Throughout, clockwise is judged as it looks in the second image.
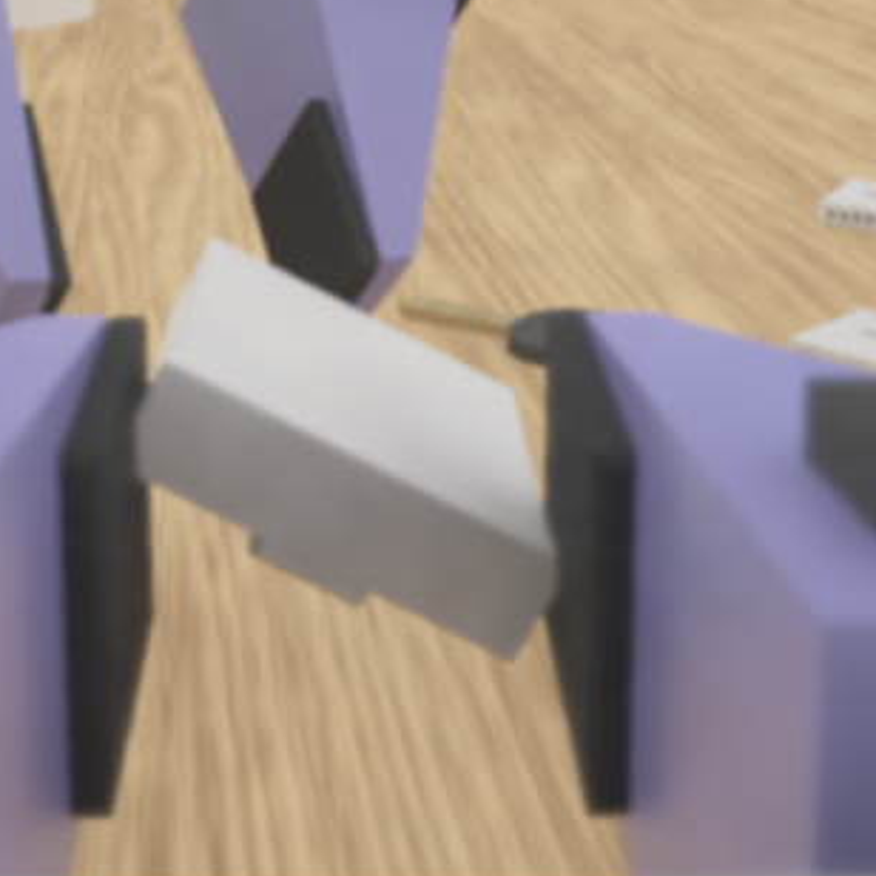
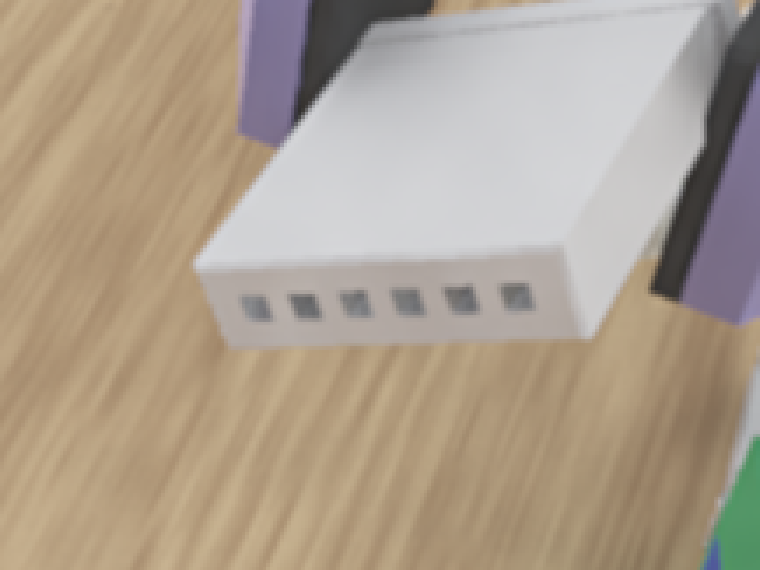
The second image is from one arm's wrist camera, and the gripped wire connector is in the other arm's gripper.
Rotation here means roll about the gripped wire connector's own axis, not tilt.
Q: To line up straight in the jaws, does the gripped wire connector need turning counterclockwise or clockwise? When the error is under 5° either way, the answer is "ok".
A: Clockwise

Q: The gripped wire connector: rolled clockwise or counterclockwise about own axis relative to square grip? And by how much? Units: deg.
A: Counterclockwise, 28°
